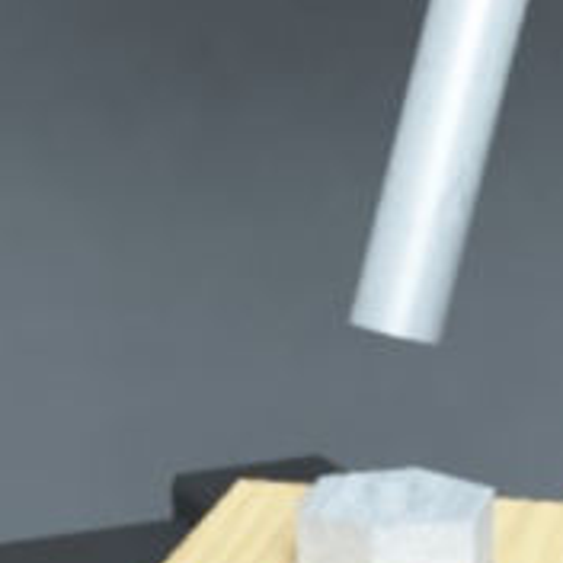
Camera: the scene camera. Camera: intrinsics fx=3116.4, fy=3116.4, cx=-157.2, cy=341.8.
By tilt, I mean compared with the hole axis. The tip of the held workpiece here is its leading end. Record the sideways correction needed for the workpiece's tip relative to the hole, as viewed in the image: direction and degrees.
Right, 14°

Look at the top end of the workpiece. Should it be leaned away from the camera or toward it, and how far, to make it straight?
Toward the camera, 12 degrees
